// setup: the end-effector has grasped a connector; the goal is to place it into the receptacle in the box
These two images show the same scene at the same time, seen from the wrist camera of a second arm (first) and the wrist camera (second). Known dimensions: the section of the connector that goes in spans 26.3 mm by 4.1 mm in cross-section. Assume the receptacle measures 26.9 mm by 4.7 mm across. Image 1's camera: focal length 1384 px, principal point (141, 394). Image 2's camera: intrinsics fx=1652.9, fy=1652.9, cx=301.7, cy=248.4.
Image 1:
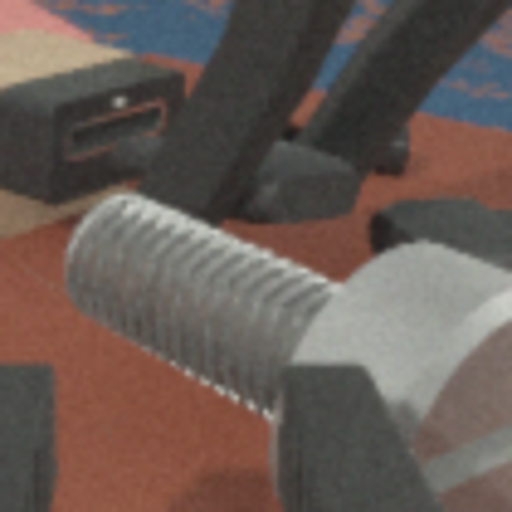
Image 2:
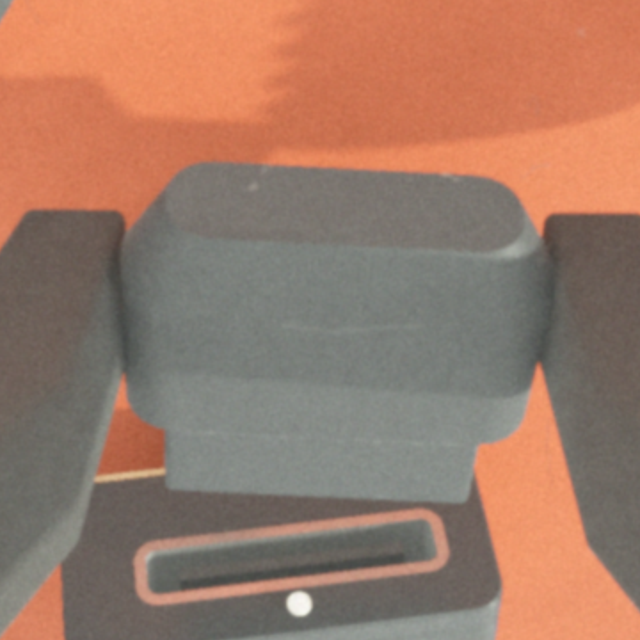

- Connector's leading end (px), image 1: (161, 147)
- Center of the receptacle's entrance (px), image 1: (117, 130)
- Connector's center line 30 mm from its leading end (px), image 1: (299, 191)
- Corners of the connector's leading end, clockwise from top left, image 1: (114, 138), (208, 134), (204, 156), (110, 161)
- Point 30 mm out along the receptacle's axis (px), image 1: (253, 169)
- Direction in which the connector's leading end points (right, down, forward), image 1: [-0.75, -0.34, 0.57]
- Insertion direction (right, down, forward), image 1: [-0.79, -0.33, 0.52]
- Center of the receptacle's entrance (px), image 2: (291, 556)
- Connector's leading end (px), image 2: (316, 478)
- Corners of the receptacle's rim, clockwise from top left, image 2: (144, 551), (430, 517), (439, 560), (148, 596)
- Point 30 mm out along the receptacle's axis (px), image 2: (286, 349)
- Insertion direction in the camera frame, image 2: [0.01, 0.68, 0.73]
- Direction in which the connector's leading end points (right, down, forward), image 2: [-0.05, 0.68, 0.73]
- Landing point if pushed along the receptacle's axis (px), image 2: (317, 553)
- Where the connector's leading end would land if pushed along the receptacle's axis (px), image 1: (108, 132)

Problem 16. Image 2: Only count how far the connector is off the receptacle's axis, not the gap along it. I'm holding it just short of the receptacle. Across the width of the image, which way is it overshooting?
To the right.

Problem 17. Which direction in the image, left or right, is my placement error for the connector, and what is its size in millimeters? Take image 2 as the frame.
Right, 2.4 mm

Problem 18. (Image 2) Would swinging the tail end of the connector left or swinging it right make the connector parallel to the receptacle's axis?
Left

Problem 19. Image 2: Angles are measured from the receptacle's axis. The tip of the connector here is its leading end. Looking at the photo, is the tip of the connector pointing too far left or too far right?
It's pointing too far left.

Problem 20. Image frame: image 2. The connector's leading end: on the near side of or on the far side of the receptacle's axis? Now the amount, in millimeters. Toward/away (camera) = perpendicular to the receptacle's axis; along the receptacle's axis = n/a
Far side, 0.3 mm

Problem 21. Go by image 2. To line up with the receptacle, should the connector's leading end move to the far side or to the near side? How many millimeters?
Near side, 0.3 mm

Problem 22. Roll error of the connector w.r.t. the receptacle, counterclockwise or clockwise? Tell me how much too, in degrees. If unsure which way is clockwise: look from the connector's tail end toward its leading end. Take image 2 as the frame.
Clockwise, 9°

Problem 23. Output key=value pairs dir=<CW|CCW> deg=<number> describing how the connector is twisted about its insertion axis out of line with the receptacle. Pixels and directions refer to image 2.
dir=CW deg=9

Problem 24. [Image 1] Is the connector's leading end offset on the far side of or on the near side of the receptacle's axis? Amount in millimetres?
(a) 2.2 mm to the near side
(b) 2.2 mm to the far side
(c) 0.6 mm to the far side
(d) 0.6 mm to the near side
a

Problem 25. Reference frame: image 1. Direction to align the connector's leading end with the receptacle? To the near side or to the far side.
Far side

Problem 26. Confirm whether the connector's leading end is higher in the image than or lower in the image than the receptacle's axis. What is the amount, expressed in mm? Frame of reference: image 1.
Lower, 0.8 mm

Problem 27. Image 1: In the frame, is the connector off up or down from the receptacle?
down
